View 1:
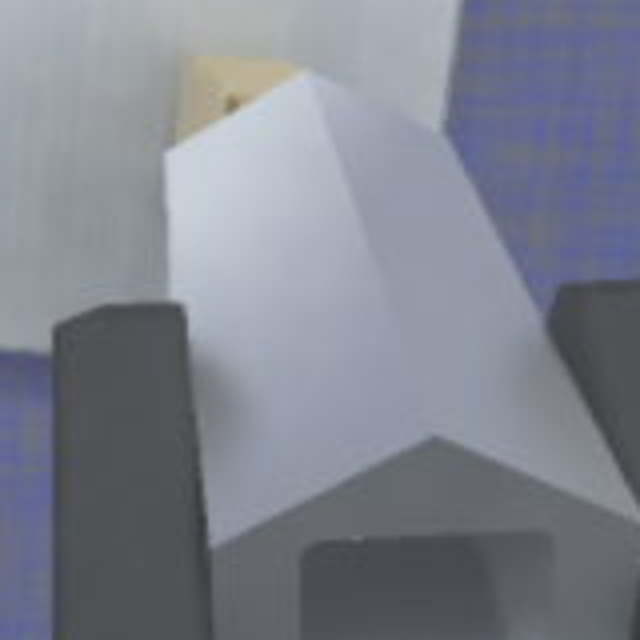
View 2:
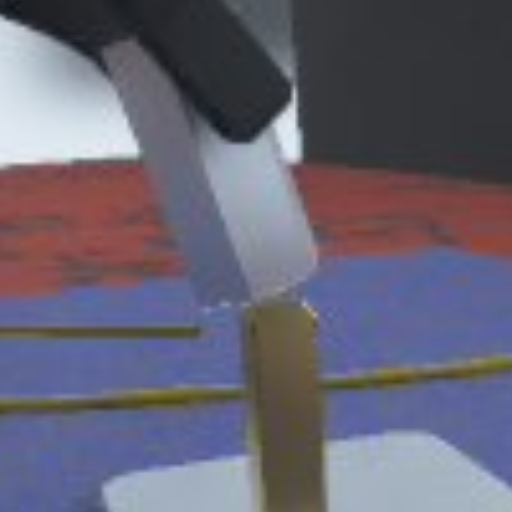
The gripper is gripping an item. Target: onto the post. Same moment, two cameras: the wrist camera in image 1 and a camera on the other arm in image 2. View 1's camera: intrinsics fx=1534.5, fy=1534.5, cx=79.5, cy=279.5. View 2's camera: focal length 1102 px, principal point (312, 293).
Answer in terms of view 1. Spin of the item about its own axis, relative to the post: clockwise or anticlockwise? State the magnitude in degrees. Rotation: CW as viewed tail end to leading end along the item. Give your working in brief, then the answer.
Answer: Across its leading end, its midline runs from (167, 223) to (442, 207)
Matched to the post, that would run from (168, 204) to (439, 226)
So it's rolled about 9° anticlockwise
Answer: Anticlockwise, 9°

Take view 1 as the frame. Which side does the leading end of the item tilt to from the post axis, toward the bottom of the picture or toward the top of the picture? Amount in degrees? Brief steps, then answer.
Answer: Leading end at (304, 215)
30 mm back along its center line: (391, 520)
If it were straight, that would be at (414, 340)
The difference has a component of 189.0 px toward the bottom of the picture
At about 22.08 px/mm, that's 189.0 / 22.08 = 8.6 mm
Its tail end leans asin(8.6 / 30) = 17° that way, so its leading end points toward the top of the picture
Answer: Up, 17°

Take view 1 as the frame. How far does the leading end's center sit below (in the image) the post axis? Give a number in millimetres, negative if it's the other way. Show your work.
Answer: Leading end at (304, 215), post at (298, 178)
Gap along the axis ≈ 2.8 mm
Pushed straight on, it lands at (297, 207)
Its miss has a component of 29.3 px toward the bottom of the picture
Scale that way ≈ 15.69 px/mm
Offset = 29.3 / 15.69 = 1.9 mm
Answer: 1.9
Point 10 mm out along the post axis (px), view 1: (324, 205)
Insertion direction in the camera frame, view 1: [-0.01, -0.22, 0.98]
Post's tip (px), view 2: (275, 300)
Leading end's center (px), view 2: (261, 282)
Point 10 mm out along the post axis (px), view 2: (270, 230)
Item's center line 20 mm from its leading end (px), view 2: (212, 148)
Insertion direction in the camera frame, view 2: [0.06, 0.98, 0.18]
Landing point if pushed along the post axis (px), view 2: (263, 302)

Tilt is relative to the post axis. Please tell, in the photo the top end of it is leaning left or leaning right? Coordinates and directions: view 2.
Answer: left

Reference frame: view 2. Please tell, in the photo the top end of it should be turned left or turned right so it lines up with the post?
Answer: right

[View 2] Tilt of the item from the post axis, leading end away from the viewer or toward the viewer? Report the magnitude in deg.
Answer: Away, 5°

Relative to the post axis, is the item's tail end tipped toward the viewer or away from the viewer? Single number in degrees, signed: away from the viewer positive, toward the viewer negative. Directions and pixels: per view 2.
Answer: -5
